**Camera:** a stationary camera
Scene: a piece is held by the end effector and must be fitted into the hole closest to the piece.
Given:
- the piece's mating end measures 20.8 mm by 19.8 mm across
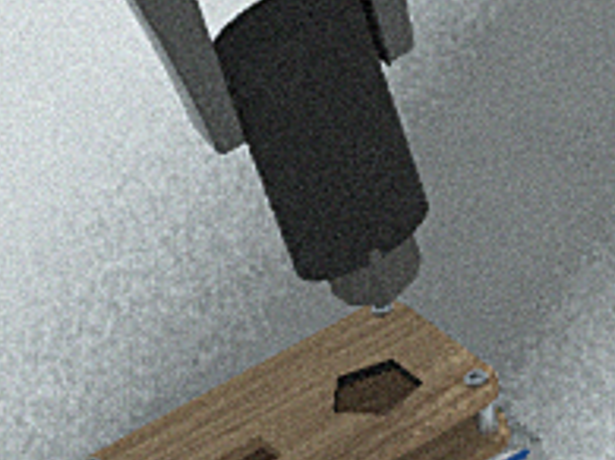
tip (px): (379, 284)
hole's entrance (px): (374, 388)
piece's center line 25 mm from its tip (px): (346, 194)
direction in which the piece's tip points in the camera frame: [0.32, 0.74, 0.60]
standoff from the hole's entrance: 25.8 mm
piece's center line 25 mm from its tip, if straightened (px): (355, 190)
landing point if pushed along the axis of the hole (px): (402, 377)

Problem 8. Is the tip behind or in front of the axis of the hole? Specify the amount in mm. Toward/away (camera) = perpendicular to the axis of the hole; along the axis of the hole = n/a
1.4 mm behind

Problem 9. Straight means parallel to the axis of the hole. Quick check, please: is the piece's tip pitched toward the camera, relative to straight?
No

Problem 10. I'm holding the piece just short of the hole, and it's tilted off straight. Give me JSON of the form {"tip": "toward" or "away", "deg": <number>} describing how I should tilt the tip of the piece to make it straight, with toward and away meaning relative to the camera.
{"tip": "toward", "deg": 2}
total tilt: 5°
